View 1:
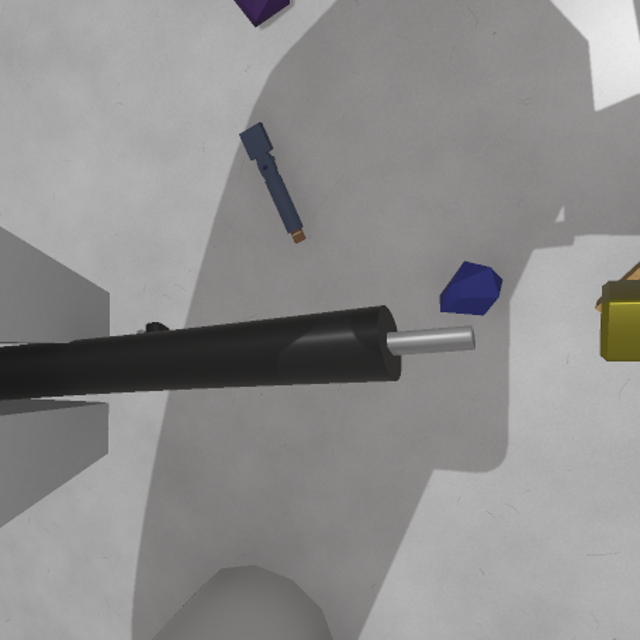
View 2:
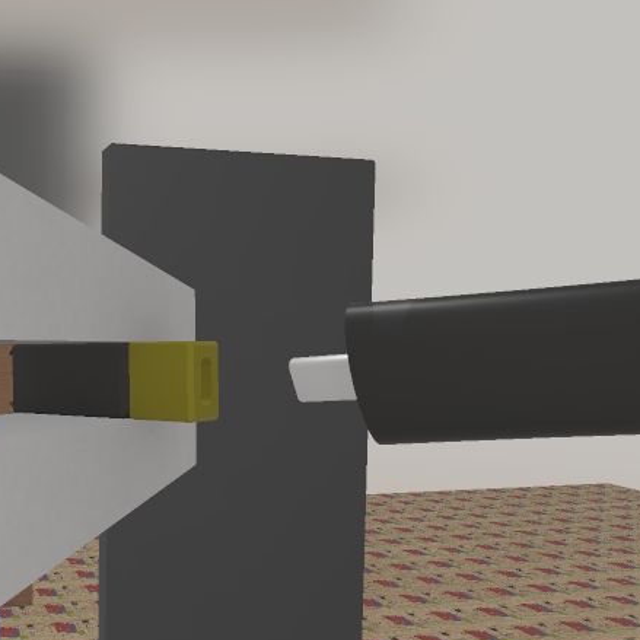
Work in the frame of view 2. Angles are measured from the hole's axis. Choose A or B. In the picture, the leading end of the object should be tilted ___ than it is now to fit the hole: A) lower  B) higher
B
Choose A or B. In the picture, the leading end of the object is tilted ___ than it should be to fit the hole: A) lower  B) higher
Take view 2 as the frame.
A
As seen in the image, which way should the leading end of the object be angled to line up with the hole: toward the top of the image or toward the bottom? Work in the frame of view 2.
top
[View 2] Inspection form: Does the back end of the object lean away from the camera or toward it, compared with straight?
The back end leans 4° away from the camera.
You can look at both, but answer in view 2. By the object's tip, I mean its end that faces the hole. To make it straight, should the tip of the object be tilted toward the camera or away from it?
The tip should be tilted 4° away from the camera.
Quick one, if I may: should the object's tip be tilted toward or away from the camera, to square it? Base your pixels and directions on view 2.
Away
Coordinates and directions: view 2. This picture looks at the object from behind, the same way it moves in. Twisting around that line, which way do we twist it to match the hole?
Clockwise.
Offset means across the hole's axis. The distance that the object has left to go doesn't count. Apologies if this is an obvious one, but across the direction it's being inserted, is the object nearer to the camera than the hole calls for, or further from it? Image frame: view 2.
further
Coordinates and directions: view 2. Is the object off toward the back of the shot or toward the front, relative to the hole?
Toward the back
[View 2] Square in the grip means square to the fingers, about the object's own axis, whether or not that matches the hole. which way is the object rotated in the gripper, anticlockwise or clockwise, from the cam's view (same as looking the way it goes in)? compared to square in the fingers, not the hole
anticlockwise
